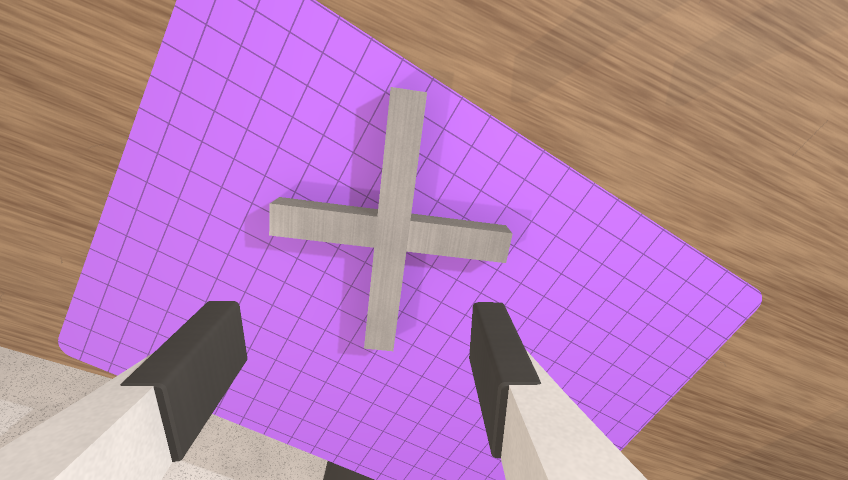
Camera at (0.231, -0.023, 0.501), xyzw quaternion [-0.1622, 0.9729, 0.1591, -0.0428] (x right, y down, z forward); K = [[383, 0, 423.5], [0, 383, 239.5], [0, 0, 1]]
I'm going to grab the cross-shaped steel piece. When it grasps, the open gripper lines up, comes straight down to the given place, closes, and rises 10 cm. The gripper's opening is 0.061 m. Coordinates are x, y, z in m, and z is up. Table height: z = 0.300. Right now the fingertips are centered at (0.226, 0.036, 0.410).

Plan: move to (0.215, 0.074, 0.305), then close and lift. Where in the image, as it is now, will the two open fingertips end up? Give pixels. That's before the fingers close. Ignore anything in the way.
(328, 290) and (437, 291)

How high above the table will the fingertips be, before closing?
0.005 m

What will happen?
It's held firmly, and lifts cleanly.

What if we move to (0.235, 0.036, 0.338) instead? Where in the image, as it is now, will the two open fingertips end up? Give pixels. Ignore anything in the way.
(291, 236) and (428, 238)

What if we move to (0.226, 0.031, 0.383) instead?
(280, 274) and (464, 275)

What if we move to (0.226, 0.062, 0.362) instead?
(280, 319) and (430, 319)

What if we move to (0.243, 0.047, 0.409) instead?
(175, 346) and (399, 346)

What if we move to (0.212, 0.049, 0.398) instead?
(298, 358) and (491, 358)

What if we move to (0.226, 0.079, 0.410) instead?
(217, 449) and (419, 447)

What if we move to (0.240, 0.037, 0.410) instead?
(191, 320) and (422, 321)

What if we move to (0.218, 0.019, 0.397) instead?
(305, 265) and (512, 266)
